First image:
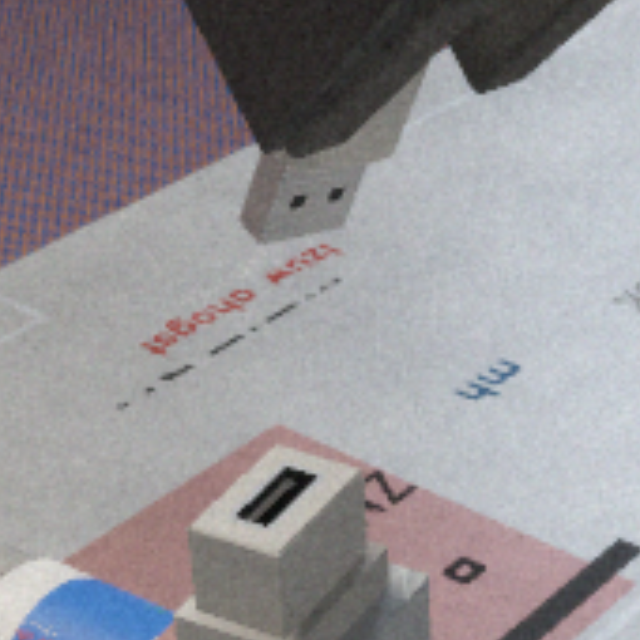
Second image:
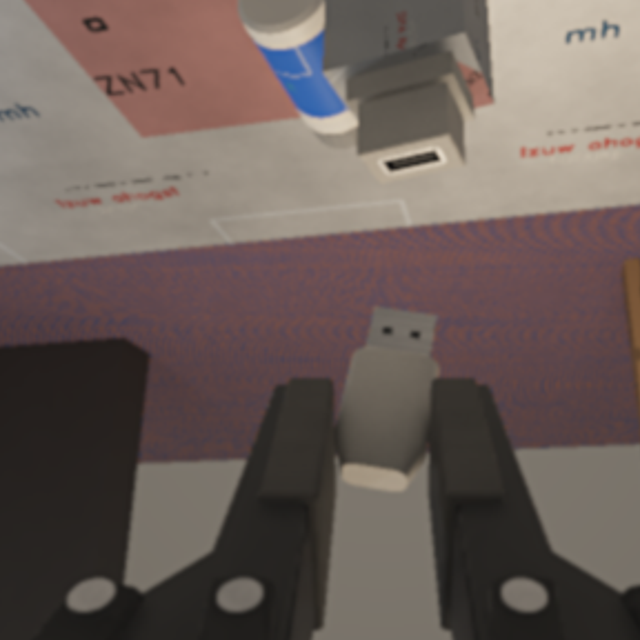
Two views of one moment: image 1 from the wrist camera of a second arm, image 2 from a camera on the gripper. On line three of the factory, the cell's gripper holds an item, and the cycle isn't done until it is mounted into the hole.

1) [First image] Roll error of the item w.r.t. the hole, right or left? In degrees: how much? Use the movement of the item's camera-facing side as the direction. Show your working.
Across its tip, its midline runs from (279, 212) to (302, 238)
Matched to the hole, that would run from (274, 214) to (307, 236)
So it's rolled about 22° left
Final answer: Left, 22 degrees

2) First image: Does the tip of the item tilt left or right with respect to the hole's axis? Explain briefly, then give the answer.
Tip at (290, 225)
10 mm back along its center line: (316, 153)
If it were straight, that would be at (285, 141)
The difference has a component of 30.2 px right
At about 9.3 px/mm, that's 30.2 / 9.3 = 3.2 mm
Its back end leans asin(3.2 / 10) = 19° that way, so its tip points left
Final answer: Left

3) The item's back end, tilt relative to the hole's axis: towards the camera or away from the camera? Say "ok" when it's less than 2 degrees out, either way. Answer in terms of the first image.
Towards

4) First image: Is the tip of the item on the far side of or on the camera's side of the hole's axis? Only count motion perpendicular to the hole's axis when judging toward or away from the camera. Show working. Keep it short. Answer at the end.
The first image: tip at (290, 225), hole at (277, 496)
The second image: tip at (405, 317), hole at (412, 161)
Let g be the gap along the axis, d the offset away from the first image's camera, and s the offset to the right in the first image
s ≈ 3.8 mm
In the first image it looks 30.0 mm out along the axis: 0.82 g + 0.57 d - 0.01 s = 30.0
In the second image it looks -1.8 mm across the axis (right is positive): -0.6 d - 0.8 s = -1.8
Solving: g = 38.1 mm, d = -2.1 mm
Final answer: Camera's side
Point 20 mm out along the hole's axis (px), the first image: (266, 357)
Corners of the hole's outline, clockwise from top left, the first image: (233, 517), (286, 466), (319, 476), (267, 527)
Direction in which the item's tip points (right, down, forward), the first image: [-0.35, 0.67, 0.66]
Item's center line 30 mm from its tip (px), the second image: (379, 449)
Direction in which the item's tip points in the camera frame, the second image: [0.16, -0.76, 0.63]
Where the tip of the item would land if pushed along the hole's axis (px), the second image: (403, 151)
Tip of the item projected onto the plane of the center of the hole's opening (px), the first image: (308, 503)

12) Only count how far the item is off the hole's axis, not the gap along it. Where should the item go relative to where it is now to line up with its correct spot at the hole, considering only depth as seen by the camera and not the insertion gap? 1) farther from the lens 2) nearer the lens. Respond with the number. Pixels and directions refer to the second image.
1
